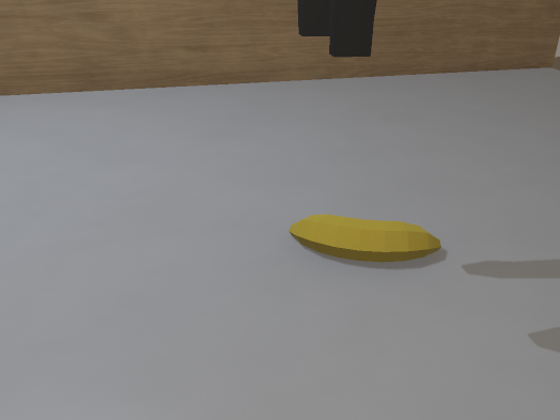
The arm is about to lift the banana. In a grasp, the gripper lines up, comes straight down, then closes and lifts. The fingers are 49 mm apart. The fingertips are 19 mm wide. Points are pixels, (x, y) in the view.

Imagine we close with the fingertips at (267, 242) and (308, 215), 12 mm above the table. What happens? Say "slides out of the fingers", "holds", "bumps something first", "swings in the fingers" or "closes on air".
slides out of the fingers
